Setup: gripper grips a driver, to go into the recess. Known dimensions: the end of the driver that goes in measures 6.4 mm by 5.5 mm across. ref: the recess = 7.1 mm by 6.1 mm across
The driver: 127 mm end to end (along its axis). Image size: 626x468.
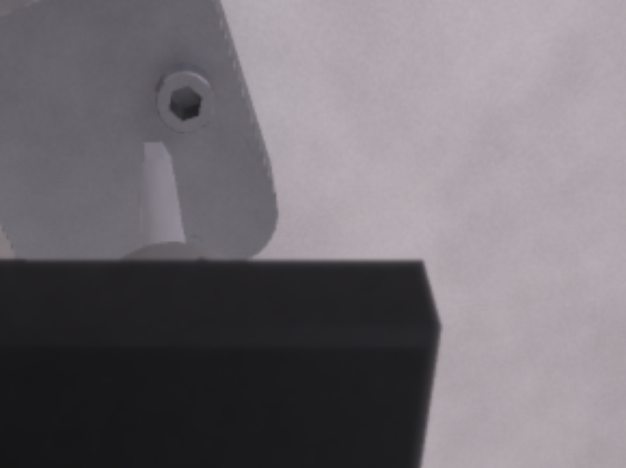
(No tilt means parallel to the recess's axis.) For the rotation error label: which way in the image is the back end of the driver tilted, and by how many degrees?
Right, 4°
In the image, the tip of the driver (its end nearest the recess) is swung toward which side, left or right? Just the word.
left
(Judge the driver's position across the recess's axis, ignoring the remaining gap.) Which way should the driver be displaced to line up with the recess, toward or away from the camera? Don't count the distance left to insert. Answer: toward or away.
toward
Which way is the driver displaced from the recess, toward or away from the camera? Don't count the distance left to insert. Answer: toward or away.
away
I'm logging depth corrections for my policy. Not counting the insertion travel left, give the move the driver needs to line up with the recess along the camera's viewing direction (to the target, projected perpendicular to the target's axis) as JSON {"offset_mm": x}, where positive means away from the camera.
{"offset_mm": -0.8}
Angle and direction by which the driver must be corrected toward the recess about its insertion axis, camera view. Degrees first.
18° counterclockwise
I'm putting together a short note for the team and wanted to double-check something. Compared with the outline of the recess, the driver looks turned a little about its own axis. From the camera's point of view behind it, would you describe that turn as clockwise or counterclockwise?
Clockwise
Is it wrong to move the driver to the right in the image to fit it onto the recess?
No
